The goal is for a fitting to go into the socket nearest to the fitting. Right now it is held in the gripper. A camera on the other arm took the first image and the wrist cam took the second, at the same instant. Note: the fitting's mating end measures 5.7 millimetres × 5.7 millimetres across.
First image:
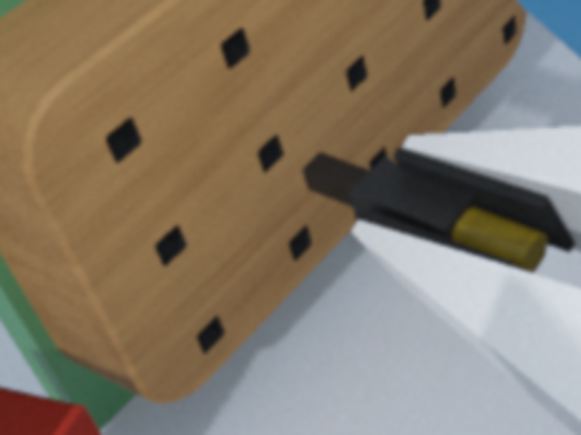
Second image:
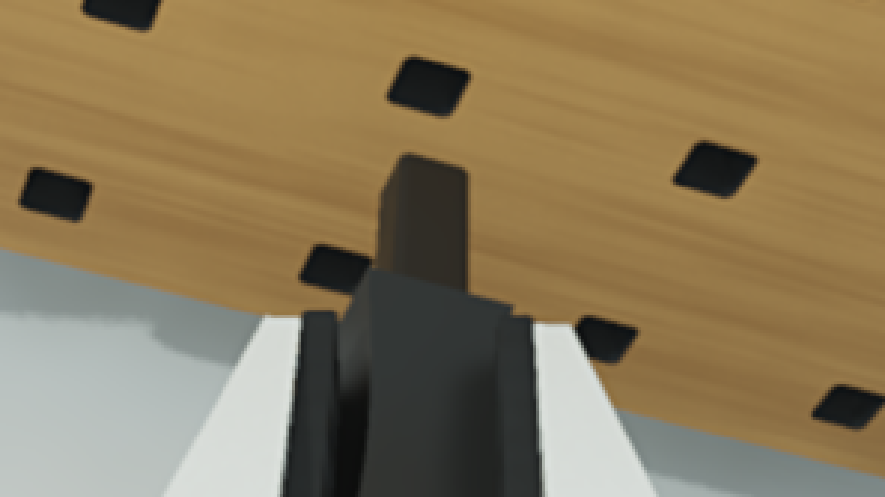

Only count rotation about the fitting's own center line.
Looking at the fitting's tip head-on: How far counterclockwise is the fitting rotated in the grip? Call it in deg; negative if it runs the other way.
19
